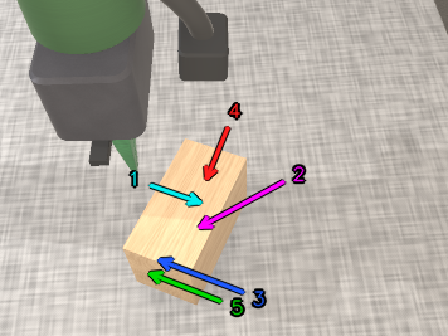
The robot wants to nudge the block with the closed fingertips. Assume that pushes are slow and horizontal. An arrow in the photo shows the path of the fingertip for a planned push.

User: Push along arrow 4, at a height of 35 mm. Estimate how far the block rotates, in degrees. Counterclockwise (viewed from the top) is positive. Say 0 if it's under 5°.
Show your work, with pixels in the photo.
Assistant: The push goes from [227, 128] to [206, 178].
In the photo, it goes mostly down.
The center of mass is at [190, 220].
The push's line passes through the center of mass.
Pushing down, through the center of mass, slides it with almost no turn.
Answer: 0
